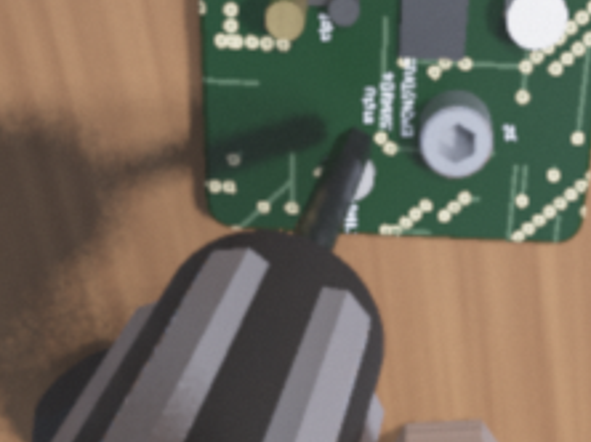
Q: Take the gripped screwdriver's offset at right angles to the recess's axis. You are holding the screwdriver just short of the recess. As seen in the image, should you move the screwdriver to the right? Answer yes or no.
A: Yes
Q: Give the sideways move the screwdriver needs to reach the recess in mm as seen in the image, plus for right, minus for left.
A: +12.3 mm
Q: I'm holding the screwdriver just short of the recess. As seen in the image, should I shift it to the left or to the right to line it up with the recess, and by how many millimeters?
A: To the right, 12.3 mm
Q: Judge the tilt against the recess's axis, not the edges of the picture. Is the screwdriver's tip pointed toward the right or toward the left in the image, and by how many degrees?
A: Toward the right, 6.0°
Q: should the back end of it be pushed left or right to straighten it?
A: right
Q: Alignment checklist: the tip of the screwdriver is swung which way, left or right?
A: right
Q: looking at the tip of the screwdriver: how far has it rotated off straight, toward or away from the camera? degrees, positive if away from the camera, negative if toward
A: +2.6°
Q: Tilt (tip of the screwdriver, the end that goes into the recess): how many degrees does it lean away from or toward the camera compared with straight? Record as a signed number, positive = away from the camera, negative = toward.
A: 2.6°
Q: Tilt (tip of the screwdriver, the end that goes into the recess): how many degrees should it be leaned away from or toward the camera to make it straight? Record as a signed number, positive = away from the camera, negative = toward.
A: -2.6°
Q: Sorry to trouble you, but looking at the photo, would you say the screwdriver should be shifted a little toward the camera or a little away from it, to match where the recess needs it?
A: away
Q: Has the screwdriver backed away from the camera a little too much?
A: No
